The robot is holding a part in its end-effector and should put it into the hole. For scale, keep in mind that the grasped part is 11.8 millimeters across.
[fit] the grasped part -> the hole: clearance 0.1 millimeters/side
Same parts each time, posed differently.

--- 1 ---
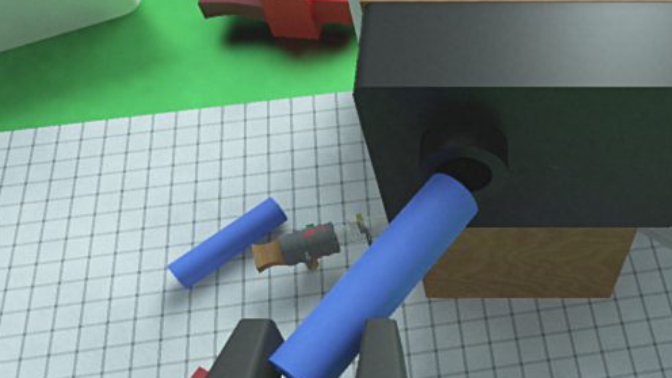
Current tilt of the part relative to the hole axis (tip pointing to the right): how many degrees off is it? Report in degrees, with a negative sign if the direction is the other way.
35
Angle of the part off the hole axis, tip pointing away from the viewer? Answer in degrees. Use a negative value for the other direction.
-3
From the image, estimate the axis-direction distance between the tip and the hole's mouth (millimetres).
3.5 mm

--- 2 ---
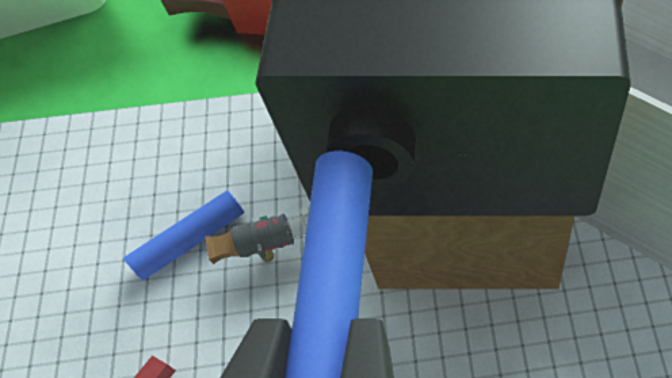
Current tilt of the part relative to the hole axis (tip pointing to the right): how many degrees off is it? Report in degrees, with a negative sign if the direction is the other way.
0
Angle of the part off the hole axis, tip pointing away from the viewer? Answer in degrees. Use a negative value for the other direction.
0
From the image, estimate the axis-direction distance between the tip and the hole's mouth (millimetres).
2.2 mm

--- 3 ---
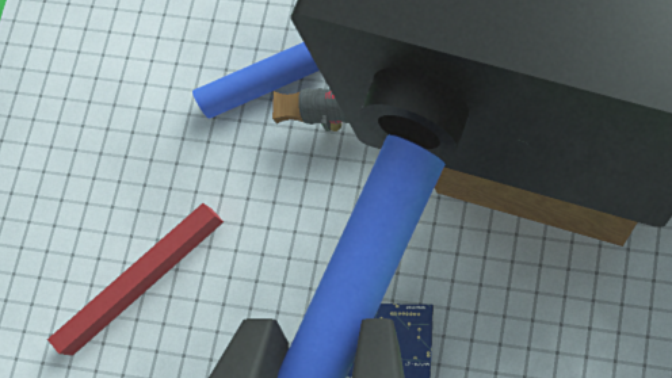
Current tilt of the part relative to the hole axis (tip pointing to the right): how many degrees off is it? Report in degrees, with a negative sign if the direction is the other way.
5
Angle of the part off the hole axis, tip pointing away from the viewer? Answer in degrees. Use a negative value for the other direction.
-11
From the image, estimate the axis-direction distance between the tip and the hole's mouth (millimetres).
2.4 mm

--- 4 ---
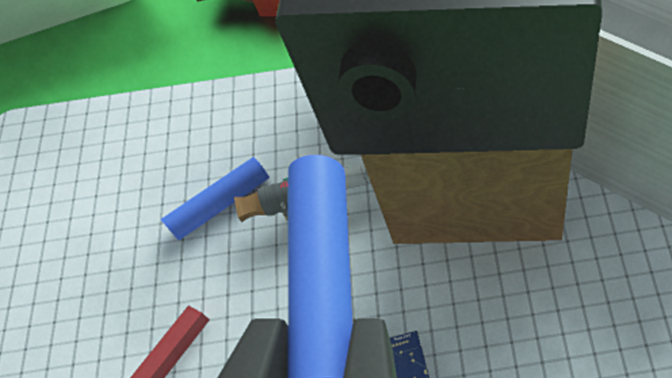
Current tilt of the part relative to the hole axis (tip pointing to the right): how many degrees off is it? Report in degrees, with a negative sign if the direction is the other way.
-8
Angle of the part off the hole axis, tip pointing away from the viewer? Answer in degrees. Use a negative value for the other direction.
4
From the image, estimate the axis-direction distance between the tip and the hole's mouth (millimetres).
29.4 mm

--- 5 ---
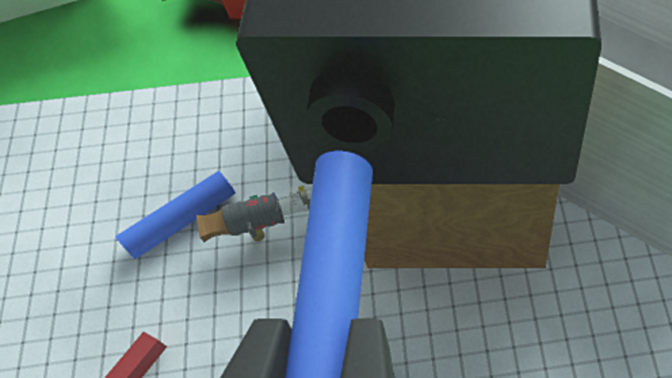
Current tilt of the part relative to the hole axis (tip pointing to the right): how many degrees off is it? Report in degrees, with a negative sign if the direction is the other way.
0
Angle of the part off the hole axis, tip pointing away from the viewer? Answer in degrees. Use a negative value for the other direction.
0
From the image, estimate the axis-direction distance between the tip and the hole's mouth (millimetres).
11.8 mm

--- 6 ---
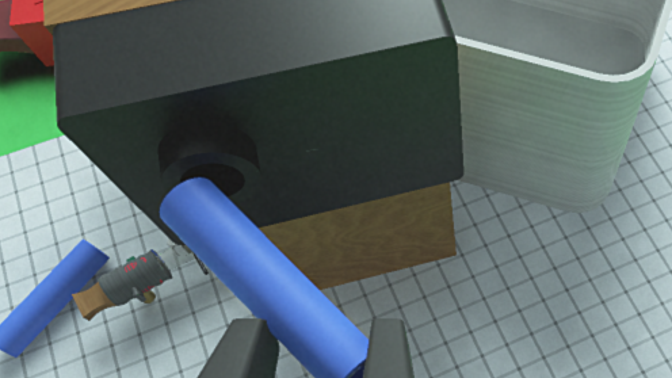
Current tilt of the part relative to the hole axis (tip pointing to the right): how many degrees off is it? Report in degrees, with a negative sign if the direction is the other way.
-30
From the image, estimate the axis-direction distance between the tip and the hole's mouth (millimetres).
4.4 mm

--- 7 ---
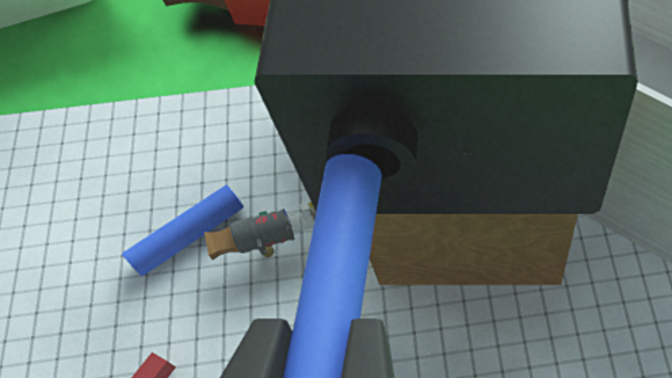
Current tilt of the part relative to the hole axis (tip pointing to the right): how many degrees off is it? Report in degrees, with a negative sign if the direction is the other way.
3
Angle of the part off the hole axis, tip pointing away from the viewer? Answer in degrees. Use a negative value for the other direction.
2
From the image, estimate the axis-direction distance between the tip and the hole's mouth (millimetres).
1.0 mm

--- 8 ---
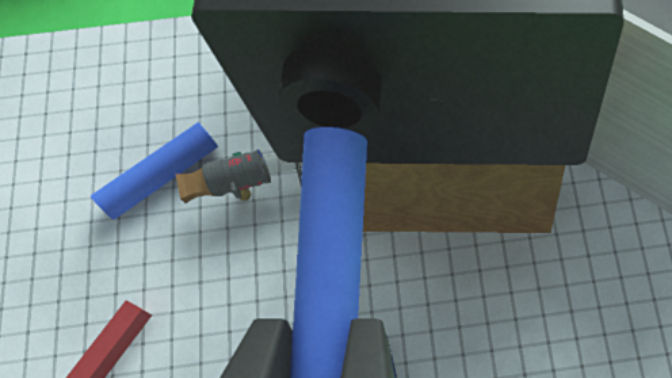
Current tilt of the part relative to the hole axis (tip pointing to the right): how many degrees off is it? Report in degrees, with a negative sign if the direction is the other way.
-2
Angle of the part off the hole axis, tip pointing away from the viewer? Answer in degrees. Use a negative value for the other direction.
-12
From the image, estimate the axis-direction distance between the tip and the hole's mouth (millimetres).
4.7 mm
